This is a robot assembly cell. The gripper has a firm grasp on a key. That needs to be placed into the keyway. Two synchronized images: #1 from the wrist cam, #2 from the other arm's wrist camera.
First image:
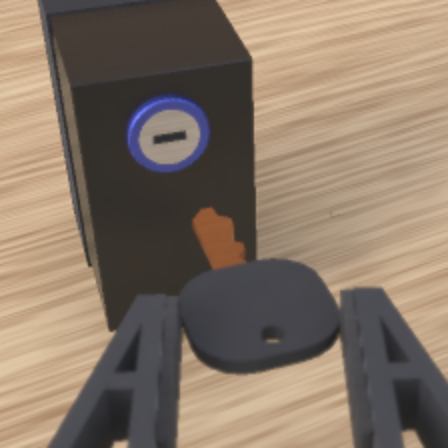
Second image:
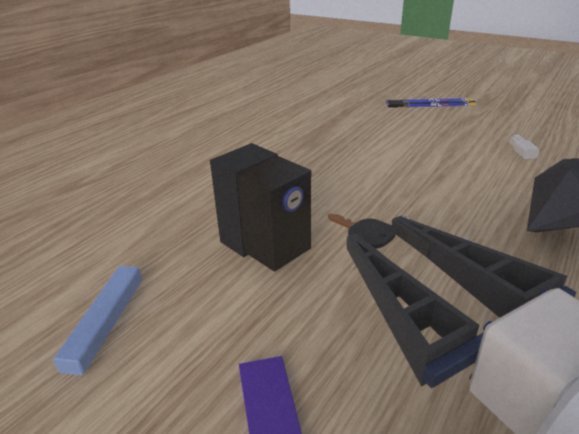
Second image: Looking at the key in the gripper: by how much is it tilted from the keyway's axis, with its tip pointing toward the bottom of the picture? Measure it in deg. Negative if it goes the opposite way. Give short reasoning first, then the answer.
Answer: Tip at (329, 215)
30 mm back along its center line: (369, 231)
If it were straight, that would be at (368, 234)
The difference has a component of 2.6 px toward the top of the picture
At about 1.72 px/mm, that's 2.6 / 1.72 = 1.5 mm
Its tail end leans asin(1.5 / 30) = 3° that way, so its tip points toward the bottom of the picture
Answer: 3
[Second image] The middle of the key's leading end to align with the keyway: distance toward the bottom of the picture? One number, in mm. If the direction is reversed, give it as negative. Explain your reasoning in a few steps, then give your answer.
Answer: Tip at (329, 215), keyway at (294, 199)
Gap along the axis ≈ 29.6 mm
Pushed straight in, it lands at (295, 198)
Its miss has a component of 1.5 px toward the top of the picture
Scale that way ≈ 1.52 px/mm
Offset = 1.5 / 1.52 = 1.0 mm
Answer: 1.0
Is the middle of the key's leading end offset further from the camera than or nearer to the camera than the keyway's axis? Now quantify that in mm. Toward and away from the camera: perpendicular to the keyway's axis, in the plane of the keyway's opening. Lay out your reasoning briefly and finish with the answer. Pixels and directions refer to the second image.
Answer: The second image: tip at (329, 215), keyway at (294, 199)
The first image: tip at (206, 212), keyway at (169, 137)
Let g be the gap along the axis, d the offset away from the second image's camera, and s the offset downward in the second image
s ≈ -1.0 mm
In the second image it looks 23.6 mm out along the axis: 0.79 g + 0.61 d = 23.6
In the first image it looks 0.9 mm across the axis (right is positive): 0.56 d - 0.83 s = 0.9
Solving: g = 29.8 mm, d = 0.1 mm
Answer: 0.1 mm further
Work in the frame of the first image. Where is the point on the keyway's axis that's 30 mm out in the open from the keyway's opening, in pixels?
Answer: (203, 217)
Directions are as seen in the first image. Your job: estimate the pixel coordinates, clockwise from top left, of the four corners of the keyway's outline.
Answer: (152, 135), (186, 130), (186, 139), (153, 144)
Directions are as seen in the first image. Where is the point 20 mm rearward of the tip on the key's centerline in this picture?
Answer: (237, 272)
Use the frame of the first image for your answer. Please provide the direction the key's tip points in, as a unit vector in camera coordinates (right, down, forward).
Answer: [-0.30, -0.59, 0.75]
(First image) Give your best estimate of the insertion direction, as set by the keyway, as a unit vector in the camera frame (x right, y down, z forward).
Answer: [-0.27, -0.63, 0.73]
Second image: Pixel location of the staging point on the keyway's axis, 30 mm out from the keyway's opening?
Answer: (328, 216)
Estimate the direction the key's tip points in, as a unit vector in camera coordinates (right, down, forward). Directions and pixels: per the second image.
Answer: [-0.72, -0.33, 0.61]
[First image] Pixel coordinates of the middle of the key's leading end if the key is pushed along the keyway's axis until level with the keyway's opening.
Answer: (172, 134)
